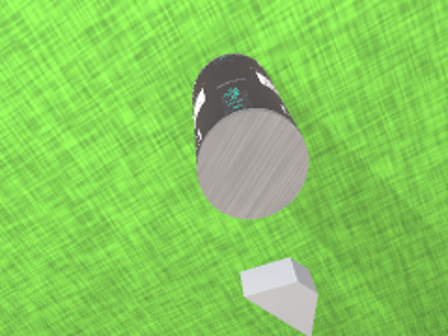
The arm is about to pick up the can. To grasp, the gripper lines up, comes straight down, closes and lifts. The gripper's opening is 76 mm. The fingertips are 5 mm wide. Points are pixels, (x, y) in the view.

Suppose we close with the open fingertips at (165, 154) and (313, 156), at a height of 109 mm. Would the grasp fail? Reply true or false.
false
